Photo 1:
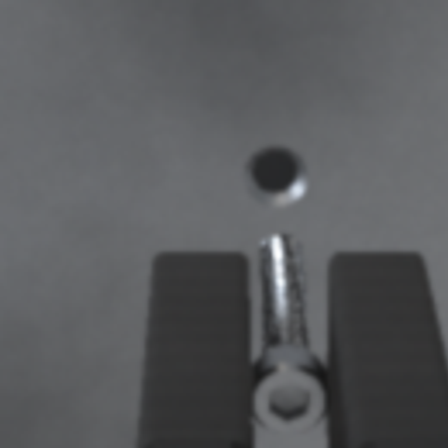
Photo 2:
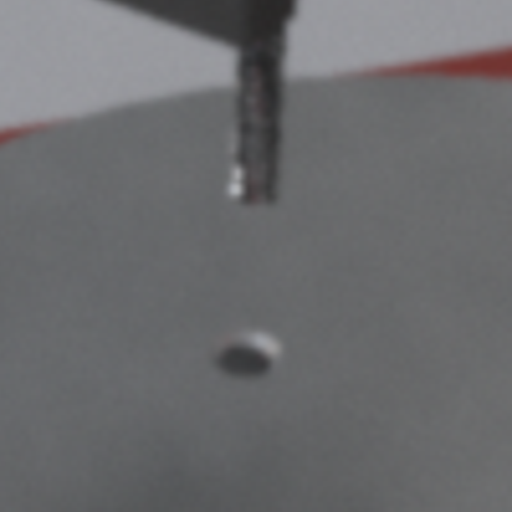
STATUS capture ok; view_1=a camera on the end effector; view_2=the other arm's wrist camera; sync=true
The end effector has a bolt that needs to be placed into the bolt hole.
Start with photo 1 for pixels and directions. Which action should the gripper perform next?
It's lined up and straight, so slide it straight in.
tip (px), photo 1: (281, 251)
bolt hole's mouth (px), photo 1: (275, 176)
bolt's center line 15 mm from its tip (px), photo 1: (285, 336)
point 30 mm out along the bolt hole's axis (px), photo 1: (284, 331)
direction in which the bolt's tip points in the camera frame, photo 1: [-0.02, -0.24, 0.97]
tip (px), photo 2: (254, 196)
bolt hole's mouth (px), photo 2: (245, 353)
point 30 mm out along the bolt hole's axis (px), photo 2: (260, 46)
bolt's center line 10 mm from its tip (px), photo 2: (259, 91)
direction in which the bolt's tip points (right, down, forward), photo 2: [-0.03, 0.92, 0.39]
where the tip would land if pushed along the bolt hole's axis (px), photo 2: (246, 353)
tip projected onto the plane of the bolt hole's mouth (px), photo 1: (276, 177)

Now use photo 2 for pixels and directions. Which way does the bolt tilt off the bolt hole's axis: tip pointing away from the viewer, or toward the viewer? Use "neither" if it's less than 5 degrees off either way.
neither

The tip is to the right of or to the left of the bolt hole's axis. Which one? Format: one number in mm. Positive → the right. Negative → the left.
0

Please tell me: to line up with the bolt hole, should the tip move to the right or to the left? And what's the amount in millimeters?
0 mm
